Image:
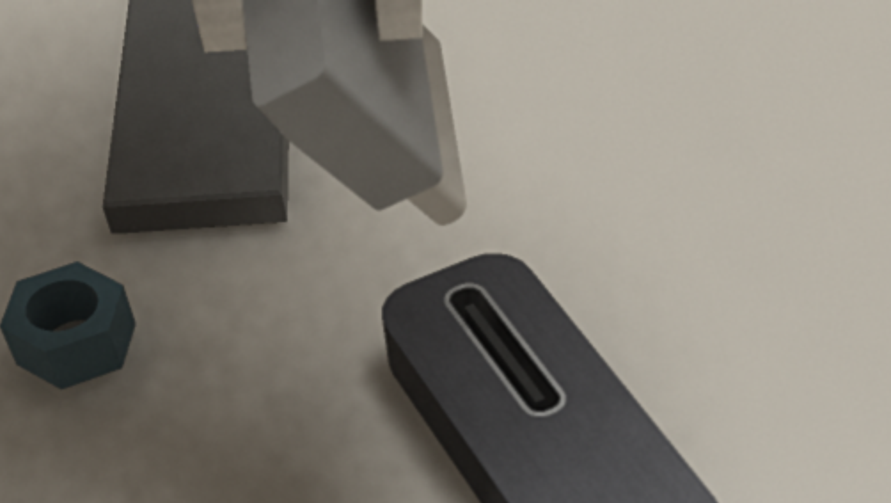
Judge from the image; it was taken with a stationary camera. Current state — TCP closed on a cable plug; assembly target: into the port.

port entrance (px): [503, 347]
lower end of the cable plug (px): [437, 130]
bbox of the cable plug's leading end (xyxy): [410, 39, 466, 226]
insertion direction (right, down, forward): [0.00, 0.60, 0.80]
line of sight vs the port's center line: 43.2°
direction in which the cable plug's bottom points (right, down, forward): [0.45, 0.27, 0.85]

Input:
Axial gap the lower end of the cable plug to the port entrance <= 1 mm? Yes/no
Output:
no
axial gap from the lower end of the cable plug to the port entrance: 40.6 mm
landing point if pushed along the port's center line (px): [459, 363]

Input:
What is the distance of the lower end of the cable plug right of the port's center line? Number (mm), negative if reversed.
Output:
-6.4

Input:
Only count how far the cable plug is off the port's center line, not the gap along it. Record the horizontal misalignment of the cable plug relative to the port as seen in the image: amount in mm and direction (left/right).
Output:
6.4 mm left

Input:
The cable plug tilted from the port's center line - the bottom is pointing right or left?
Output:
right

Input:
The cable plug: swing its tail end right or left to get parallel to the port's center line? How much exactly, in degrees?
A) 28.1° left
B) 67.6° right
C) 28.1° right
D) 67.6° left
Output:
C

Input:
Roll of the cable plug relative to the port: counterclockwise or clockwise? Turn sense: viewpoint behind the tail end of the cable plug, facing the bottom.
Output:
clockwise

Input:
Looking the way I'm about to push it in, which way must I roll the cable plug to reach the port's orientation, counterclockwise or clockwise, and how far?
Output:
Counterclockwise, 24.3°.

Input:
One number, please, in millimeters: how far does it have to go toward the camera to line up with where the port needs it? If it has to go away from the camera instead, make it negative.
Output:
-2.5 mm

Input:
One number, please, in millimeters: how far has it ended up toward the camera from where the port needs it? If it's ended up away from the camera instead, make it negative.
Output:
+2.5 mm

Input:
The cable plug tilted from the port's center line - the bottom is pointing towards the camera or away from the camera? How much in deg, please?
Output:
away, 16.5°

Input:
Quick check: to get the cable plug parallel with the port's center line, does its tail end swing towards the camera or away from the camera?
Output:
away
